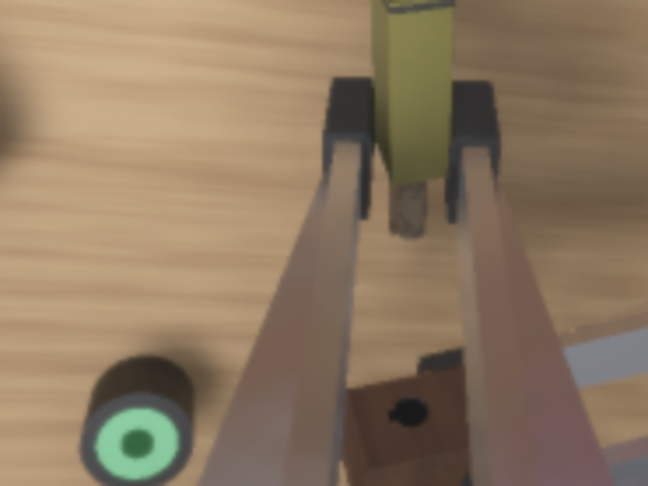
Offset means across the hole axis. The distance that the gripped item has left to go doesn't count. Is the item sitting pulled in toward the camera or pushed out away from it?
Pushed out away from the camera, 10.0 mm.
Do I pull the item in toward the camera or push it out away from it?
Pull it in toward the camera, 10.0 mm.
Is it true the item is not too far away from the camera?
No
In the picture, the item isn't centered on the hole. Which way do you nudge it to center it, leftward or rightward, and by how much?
Rightward, 1.8 mm
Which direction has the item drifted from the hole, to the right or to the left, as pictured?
It has drifted to the left.
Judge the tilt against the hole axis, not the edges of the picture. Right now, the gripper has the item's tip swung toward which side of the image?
Right
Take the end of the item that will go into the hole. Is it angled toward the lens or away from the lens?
Away from the lens
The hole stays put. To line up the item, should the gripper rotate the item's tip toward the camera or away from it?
Rotate the tip 2° toward the camera.
